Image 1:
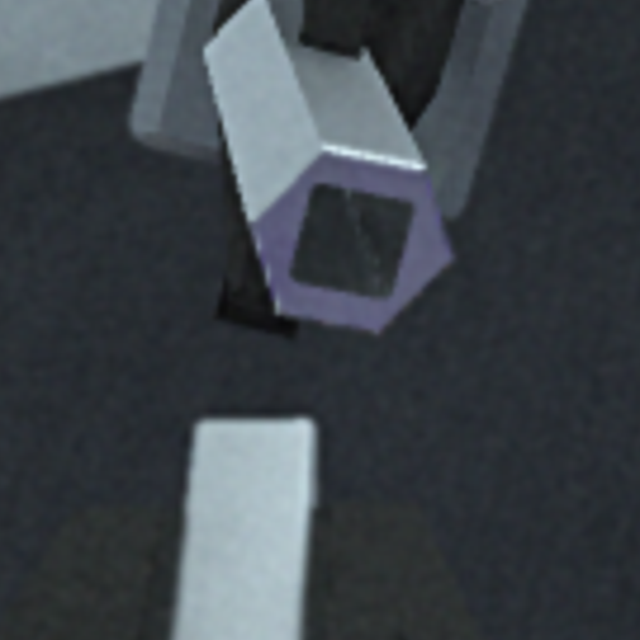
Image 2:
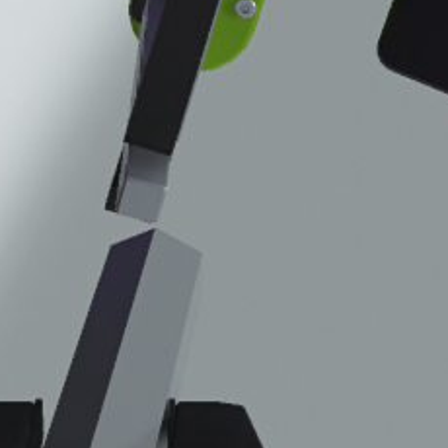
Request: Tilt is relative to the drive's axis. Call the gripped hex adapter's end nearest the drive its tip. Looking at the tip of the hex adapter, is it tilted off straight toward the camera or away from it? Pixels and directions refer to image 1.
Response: Toward
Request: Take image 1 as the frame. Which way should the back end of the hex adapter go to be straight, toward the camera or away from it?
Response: Toward the camera, by 6°.
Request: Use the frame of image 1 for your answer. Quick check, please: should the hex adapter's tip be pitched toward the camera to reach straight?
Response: No
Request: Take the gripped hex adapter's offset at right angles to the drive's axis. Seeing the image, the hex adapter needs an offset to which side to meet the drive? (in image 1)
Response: The left
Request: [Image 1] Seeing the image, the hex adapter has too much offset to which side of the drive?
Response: The right
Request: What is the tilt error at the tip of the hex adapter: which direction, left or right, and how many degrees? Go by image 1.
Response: Right, 7°
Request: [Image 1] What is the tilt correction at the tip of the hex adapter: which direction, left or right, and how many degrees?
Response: Left, 7°
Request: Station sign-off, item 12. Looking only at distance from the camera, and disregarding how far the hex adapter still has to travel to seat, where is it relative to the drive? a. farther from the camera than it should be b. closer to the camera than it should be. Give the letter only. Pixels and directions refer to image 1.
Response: b
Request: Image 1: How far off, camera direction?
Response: 3 mm too close to the camera.
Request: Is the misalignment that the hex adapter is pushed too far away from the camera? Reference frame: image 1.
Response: No
